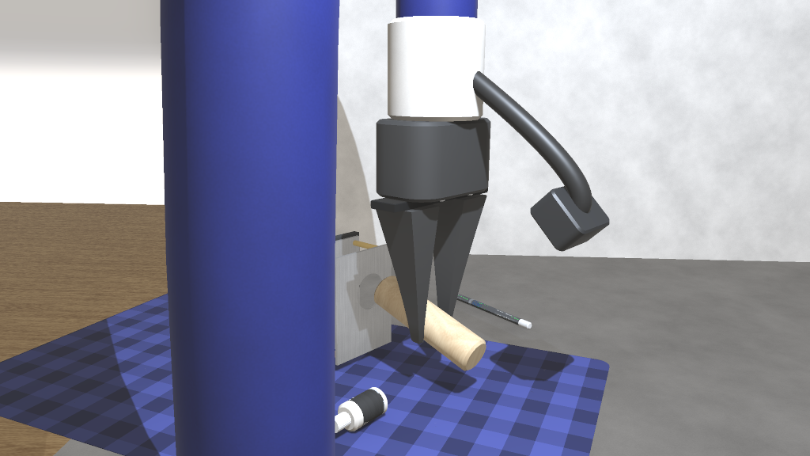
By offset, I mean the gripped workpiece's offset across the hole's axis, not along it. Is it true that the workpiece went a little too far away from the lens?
No
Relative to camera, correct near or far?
Far
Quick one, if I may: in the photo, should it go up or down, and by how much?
Down, 5.5 mm
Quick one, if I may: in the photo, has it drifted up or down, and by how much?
Up, 5.5 mm
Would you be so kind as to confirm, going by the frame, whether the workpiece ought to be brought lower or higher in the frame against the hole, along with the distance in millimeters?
Lower, 5.5 mm
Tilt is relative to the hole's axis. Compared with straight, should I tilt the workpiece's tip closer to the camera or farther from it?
Farther from the camera.
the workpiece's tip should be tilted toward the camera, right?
no
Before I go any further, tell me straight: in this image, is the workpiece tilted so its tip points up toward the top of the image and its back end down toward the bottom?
Yes
